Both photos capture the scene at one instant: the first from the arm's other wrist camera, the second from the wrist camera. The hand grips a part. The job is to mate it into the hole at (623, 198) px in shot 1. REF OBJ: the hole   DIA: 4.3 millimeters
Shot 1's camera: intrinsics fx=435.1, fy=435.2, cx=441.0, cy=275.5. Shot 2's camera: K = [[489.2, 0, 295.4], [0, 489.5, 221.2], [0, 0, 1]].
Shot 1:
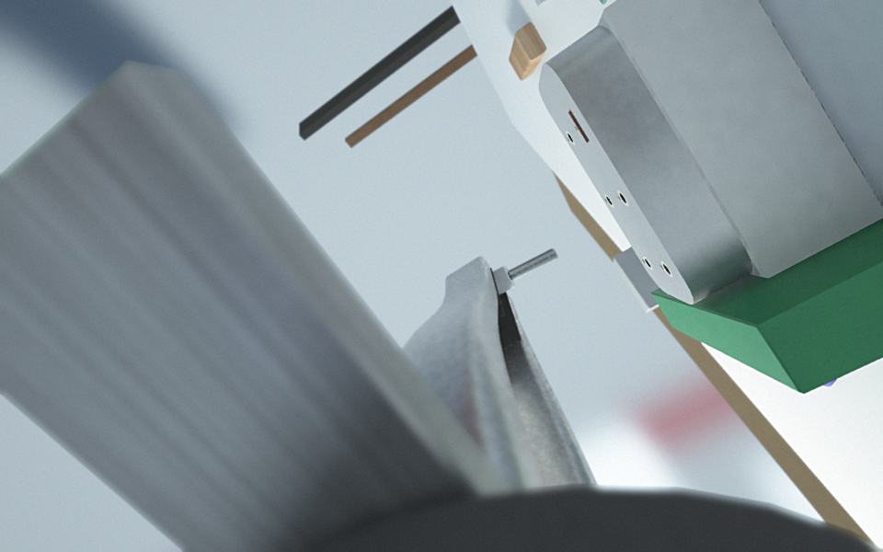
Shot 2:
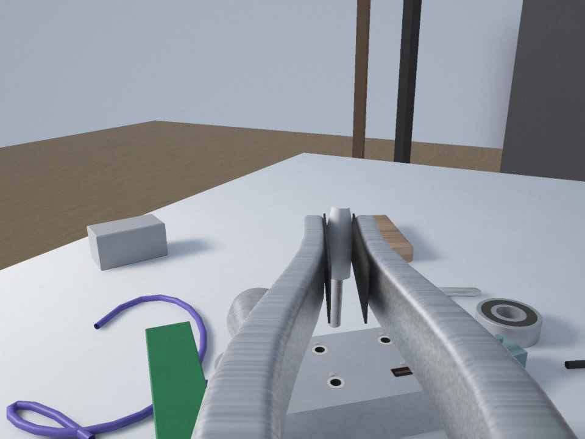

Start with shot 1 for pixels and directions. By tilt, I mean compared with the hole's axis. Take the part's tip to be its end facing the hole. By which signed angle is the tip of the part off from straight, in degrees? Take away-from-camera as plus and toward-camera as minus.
-5.2°
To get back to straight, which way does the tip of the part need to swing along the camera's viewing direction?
Away from the camera
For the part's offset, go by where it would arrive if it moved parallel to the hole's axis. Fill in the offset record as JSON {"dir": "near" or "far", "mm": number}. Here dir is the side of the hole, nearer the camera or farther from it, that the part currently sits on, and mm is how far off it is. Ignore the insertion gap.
{"dir": "near", "mm": 6.9}
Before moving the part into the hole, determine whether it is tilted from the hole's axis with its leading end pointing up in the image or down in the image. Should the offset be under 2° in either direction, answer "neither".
down
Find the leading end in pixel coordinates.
x=556, y=252
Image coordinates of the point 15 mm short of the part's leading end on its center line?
x=517, y=272
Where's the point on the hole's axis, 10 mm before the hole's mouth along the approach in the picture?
x=596, y=213
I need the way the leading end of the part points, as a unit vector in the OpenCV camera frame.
[0.84, -0.45, -0.29]
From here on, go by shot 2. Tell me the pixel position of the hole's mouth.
x=335, y=382
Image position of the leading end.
x=334, y=326
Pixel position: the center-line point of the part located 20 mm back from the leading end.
x=337, y=269
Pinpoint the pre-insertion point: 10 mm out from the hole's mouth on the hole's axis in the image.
x=336, y=359
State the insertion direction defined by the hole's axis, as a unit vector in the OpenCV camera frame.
[0.01, 0.94, 0.33]
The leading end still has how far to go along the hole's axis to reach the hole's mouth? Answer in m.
0.0290 m
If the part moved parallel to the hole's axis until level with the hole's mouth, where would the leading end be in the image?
x=332, y=396
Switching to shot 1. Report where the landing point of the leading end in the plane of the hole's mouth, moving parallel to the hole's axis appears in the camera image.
x=634, y=205
